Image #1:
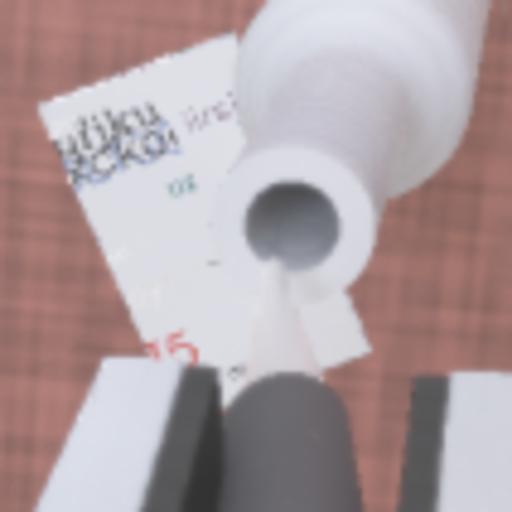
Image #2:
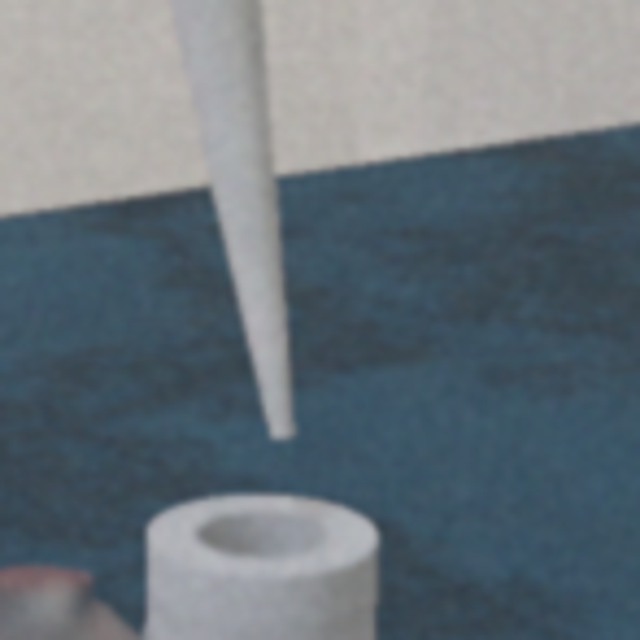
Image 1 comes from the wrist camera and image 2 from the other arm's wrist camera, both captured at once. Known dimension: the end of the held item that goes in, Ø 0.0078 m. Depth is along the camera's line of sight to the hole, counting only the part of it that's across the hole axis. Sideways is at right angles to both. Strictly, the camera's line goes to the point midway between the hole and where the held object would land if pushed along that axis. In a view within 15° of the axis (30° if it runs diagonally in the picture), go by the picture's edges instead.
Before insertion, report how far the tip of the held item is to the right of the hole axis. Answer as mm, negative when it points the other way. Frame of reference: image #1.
0

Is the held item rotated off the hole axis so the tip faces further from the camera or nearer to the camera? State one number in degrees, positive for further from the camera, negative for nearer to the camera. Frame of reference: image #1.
7.5

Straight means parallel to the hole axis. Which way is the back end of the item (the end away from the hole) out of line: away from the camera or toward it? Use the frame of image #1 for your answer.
Toward it

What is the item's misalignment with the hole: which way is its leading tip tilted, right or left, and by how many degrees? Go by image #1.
Left, 8.1 degrees

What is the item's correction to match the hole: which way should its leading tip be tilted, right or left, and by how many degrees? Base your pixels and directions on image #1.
Right, 8.1 degrees

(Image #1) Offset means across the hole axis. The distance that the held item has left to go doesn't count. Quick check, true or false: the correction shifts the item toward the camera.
True

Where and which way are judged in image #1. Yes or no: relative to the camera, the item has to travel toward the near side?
Yes
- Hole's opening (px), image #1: (292, 226)
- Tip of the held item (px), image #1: (273, 266)
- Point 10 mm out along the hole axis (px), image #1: (276, 262)
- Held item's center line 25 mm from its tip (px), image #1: (279, 356)
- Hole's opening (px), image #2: (261, 534)
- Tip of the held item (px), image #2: (282, 435)
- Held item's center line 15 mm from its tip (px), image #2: (251, 234)
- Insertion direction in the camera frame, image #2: [0.04, 0.93, 0.36]
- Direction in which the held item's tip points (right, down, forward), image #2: [0.19, 0.95, 0.23]
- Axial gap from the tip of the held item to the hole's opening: 8 mm
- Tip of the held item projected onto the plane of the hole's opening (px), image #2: (280, 533)
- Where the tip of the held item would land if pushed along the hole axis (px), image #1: (285, 238)
